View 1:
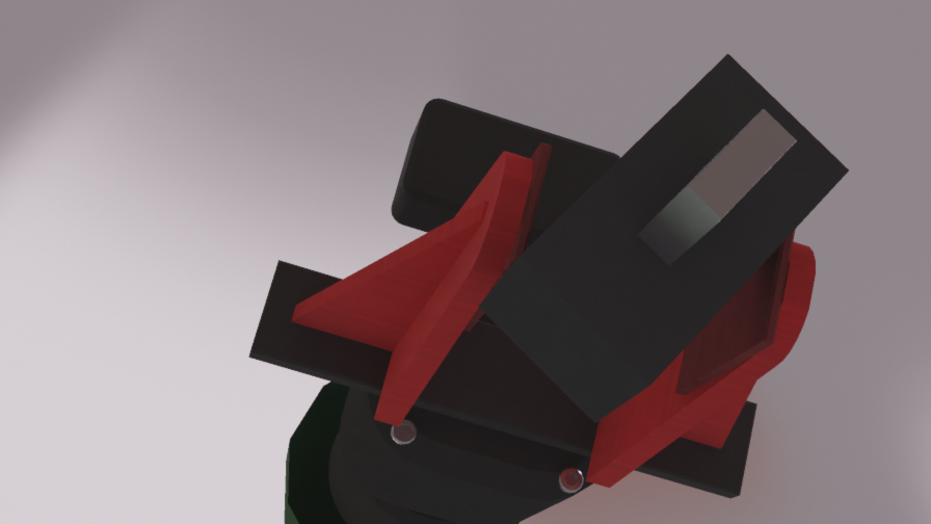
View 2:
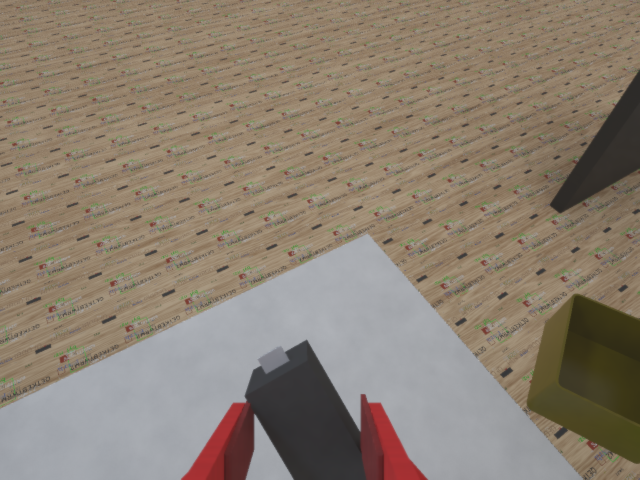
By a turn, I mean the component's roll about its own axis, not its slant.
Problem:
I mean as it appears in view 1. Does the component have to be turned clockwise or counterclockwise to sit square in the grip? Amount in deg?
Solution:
counterclockwise, 29 degrees

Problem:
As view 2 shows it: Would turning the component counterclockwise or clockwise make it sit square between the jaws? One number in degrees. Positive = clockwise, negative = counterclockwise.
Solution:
+29

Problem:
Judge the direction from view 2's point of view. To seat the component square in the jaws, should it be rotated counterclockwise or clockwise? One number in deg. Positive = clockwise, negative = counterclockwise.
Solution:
+29

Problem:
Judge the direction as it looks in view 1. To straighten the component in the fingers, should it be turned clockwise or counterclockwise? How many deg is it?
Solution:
counterclockwise, 29 degrees
